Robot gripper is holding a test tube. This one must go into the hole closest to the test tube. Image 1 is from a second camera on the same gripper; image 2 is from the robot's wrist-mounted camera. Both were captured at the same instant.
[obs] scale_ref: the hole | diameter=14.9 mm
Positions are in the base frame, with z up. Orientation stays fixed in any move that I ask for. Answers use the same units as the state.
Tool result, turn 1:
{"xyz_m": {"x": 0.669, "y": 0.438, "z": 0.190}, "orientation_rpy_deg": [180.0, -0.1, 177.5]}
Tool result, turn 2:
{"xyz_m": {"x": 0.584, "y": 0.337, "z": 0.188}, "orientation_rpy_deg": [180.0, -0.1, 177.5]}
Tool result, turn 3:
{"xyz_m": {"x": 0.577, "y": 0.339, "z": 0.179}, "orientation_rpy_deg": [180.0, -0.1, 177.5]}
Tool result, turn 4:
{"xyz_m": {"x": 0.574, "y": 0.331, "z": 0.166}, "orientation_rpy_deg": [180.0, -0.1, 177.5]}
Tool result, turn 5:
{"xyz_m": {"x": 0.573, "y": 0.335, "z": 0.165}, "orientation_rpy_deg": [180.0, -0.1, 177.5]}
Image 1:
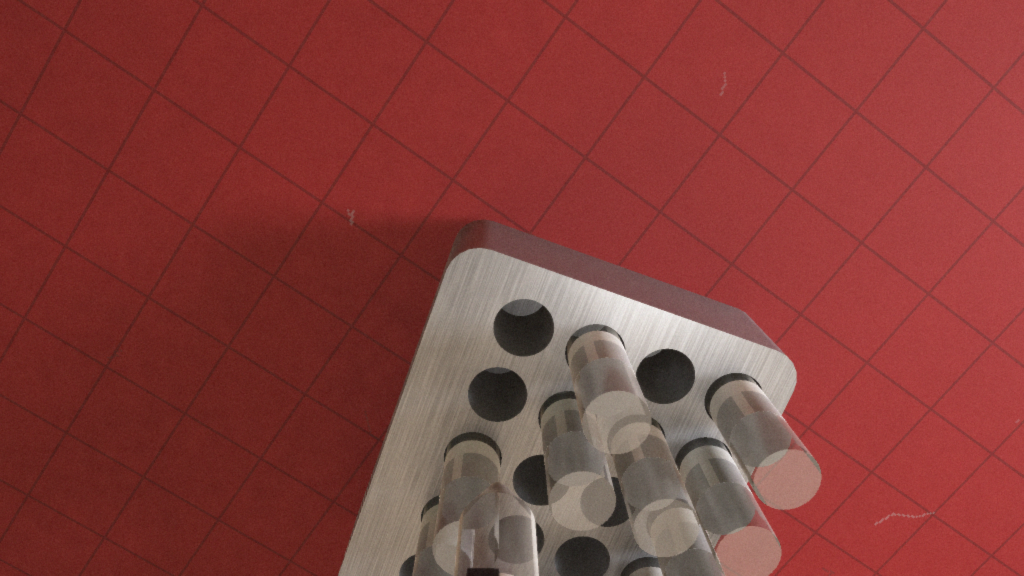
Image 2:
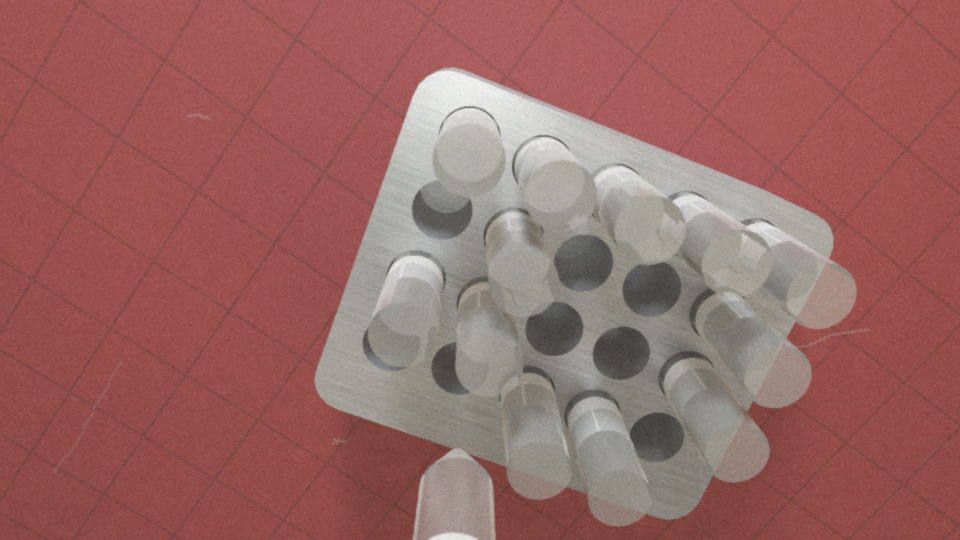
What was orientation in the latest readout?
[180.0, -0.1, 177.5]

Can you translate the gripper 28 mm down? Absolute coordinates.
{"x": 0.573, "y": 0.335, "z": 0.137}
